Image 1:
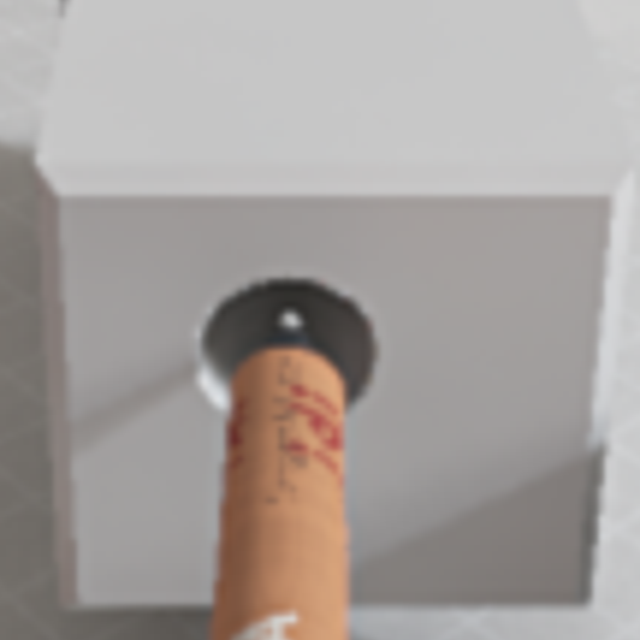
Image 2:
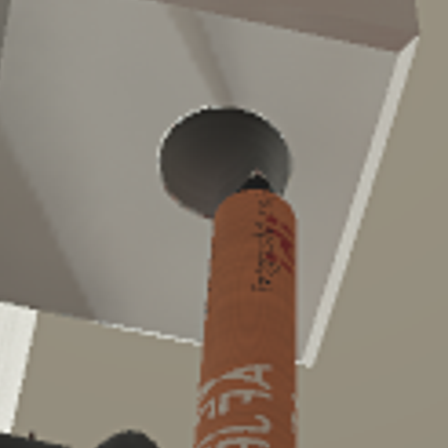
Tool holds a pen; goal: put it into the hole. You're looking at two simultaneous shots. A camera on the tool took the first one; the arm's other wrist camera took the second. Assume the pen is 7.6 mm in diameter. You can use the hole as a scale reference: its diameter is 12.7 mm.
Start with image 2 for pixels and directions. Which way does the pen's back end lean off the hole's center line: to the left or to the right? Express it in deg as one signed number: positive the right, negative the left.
0
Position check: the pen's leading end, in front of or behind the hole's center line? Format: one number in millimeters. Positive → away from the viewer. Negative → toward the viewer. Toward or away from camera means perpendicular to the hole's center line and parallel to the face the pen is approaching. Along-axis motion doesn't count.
0.6
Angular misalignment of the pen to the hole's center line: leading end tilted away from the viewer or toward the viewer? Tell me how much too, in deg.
2 deg away
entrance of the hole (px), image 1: (287, 355)
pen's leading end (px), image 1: (288, 318)
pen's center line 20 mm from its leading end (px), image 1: (282, 498)
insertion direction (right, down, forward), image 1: [0.00, -0.46, 0.89]
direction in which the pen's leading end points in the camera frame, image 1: [0.04, -0.46, 0.89]
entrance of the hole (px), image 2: (224, 164)
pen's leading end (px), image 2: (257, 173)
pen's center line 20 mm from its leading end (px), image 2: (252, 291)
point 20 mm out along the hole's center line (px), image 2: (213, 289)
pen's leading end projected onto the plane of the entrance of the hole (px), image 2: (257, 172)
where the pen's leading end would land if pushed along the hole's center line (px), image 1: (288, 317)
